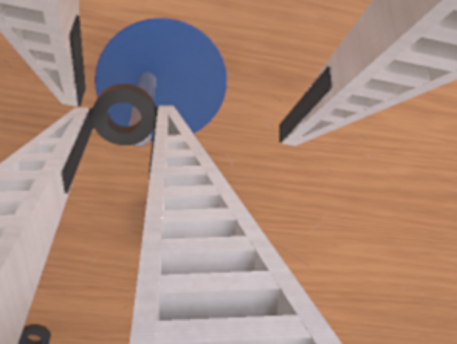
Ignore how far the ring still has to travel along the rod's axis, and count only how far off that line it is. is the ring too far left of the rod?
yes

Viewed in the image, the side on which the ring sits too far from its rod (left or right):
Left

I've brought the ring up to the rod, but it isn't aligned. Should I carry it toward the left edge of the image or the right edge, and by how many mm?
The right edge, 6 mm

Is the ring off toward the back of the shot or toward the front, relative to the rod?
Toward the front
